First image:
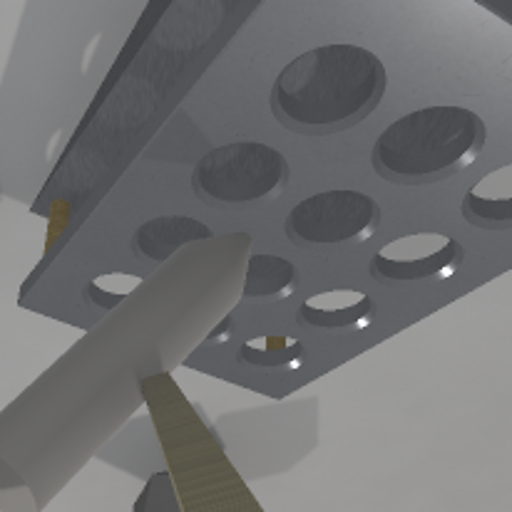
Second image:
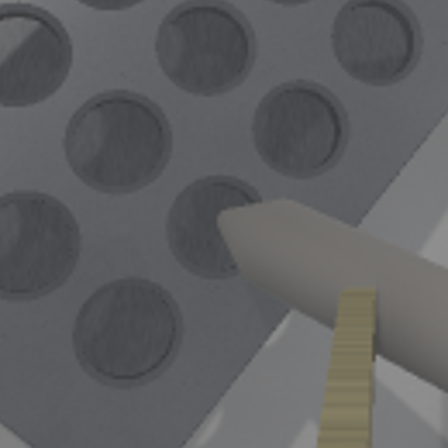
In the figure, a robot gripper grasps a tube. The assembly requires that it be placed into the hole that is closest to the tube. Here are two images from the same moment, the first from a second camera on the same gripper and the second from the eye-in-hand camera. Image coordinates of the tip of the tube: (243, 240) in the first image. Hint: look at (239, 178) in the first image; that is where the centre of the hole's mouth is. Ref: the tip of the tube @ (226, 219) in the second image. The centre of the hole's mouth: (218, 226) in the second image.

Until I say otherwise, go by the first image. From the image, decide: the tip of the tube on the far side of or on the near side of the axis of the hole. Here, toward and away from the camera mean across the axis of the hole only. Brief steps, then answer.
Tip at (243, 240), hole at (239, 178)
Gap along the axis ≈ 13.6 mm
Pushed straight in, it lands at (243, 181)
Its miss has a component of 3.4 px to the far side
Scale that way ≈ 4.0 px/mm
Offset = 3.4 / 4.0 = 0.8 mm
=> far side
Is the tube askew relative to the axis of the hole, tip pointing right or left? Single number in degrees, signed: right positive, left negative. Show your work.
Tip at (243, 240)
50 mm back along its center line: (70, 411)
If it were straight, that would be at (241, 506)
The difference has a component of 165.3 px left
At about 6.86 px/mm, that's 165.3 / 6.86 = 24.1 mm
Its back end leans asin(24.1 / 50) = 29° that way, so its tip points right
=> 29
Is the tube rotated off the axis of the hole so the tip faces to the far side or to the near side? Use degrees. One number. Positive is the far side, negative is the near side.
19
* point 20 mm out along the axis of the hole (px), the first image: (238, 267)
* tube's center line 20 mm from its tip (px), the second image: (308, 260)
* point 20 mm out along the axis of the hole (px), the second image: (237, 224)
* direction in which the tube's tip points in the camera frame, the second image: [-0.71, -0.17, 0.69]
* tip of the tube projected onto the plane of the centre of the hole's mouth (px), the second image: (214, 221)
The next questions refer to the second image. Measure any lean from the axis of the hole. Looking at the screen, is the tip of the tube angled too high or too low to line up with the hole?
Too high
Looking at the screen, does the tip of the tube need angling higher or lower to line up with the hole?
Lower
